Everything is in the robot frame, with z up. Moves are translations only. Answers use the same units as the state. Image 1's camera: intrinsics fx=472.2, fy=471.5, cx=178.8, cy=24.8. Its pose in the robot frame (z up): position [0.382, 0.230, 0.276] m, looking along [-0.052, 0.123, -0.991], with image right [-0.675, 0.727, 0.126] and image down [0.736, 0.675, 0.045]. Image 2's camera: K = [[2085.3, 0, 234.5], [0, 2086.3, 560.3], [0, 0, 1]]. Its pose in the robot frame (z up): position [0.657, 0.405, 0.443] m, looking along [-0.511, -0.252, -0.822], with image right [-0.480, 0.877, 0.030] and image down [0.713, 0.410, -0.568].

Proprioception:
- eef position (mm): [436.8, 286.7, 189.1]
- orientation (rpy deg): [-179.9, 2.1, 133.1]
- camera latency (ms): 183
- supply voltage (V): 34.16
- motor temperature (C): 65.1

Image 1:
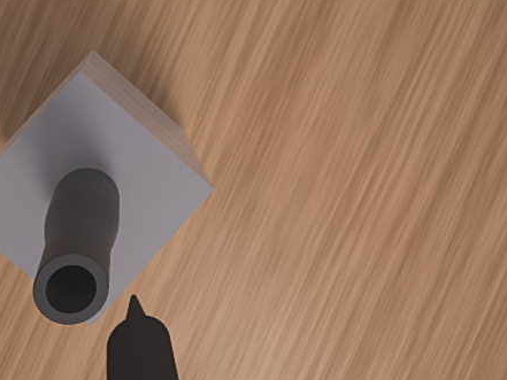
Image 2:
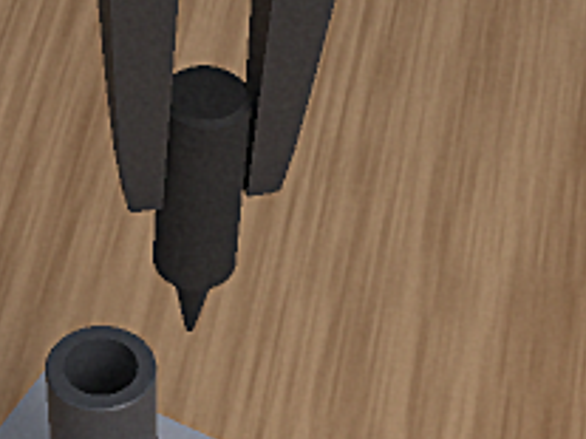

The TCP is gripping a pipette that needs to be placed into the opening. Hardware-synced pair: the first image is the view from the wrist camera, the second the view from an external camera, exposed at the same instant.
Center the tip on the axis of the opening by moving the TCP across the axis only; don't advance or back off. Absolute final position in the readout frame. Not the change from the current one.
[448.4, 274.7, 189.1]
